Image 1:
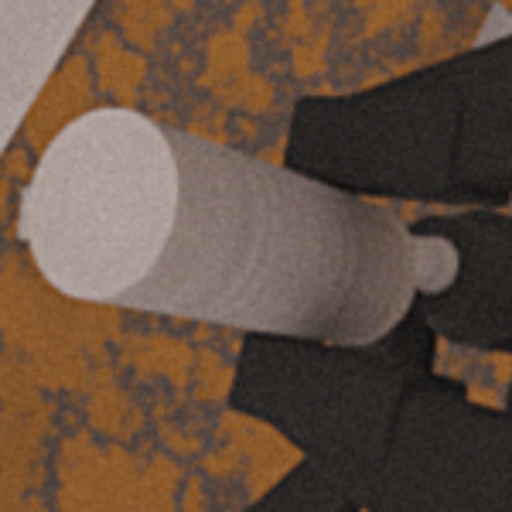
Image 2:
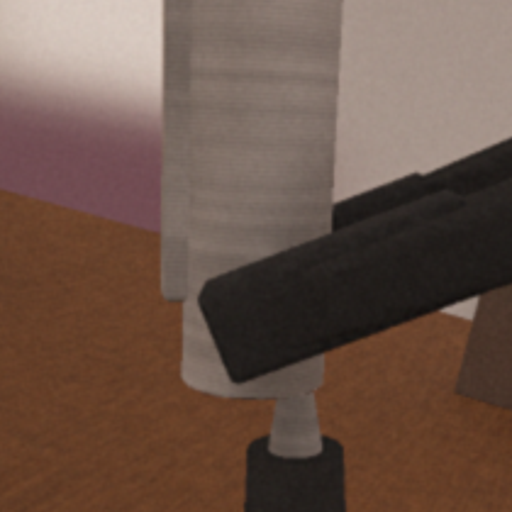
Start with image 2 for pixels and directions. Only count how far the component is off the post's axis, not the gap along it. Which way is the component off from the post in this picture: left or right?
left
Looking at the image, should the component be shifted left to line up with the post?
No
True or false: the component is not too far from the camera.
True
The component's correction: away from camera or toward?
Away from the camera.
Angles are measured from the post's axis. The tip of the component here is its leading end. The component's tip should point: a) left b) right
b
